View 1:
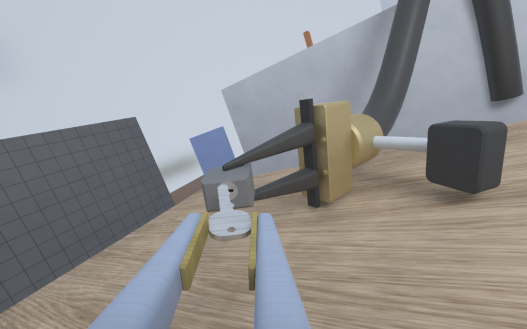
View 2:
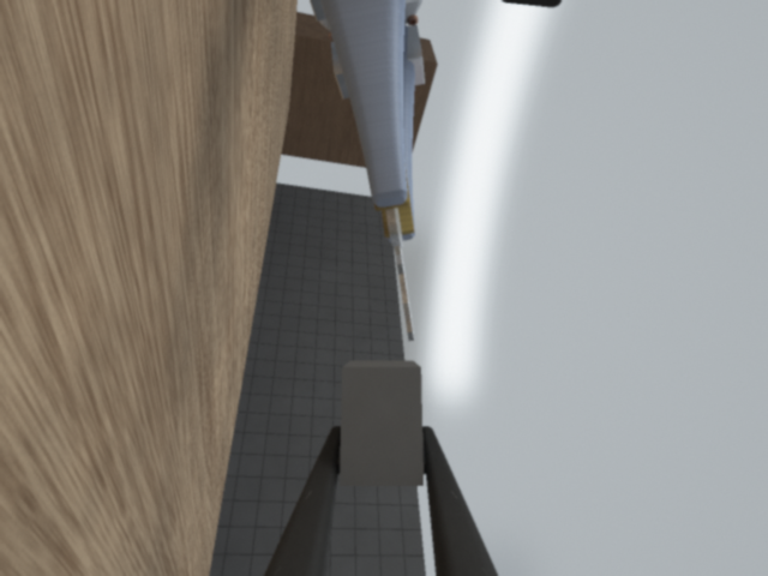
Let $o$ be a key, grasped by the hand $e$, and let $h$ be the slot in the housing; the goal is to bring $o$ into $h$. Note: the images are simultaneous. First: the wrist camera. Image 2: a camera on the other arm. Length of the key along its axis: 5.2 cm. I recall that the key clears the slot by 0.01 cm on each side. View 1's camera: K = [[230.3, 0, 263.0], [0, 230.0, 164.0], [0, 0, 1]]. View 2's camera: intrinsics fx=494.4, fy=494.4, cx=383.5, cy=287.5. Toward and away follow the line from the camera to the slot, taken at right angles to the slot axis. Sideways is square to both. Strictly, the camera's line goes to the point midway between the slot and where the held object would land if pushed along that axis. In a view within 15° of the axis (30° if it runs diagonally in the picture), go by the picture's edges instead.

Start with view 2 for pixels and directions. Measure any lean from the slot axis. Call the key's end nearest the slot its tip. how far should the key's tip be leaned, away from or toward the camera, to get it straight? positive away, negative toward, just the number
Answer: -12°
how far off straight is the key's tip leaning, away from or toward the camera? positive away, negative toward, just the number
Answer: +12°
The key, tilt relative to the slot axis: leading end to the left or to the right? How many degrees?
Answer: Right, 8°
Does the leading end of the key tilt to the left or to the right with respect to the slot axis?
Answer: Right
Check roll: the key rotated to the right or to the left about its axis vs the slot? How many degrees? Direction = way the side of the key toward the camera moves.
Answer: Left, 8°
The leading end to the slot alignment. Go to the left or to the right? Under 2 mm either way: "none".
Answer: Left
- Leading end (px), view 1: [223, 185]
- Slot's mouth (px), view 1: [227, 190]
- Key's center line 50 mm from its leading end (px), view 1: [232, 234]
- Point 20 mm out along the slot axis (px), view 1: [223, 202]
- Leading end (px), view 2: [411, 340]
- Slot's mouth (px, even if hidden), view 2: [391, 365]
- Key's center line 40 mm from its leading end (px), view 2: [394, 225]
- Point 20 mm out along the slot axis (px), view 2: [391, 307]
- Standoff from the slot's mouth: 8.6 mm
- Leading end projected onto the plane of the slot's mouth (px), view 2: [412, 366]
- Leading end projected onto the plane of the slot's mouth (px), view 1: [225, 181]
